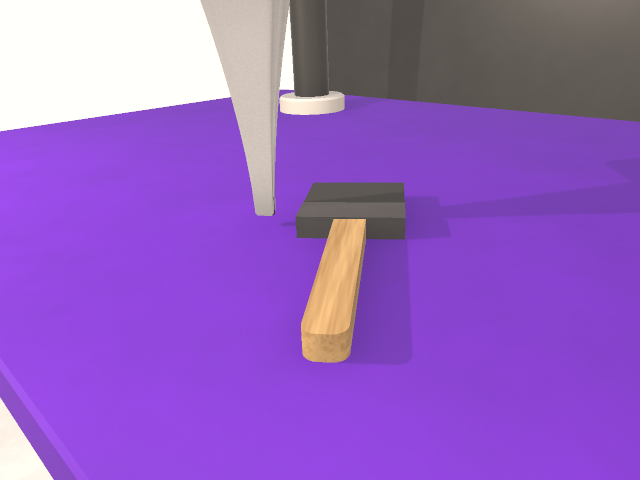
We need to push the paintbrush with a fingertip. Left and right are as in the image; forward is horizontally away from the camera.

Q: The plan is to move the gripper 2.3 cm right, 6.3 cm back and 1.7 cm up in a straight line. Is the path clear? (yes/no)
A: yes
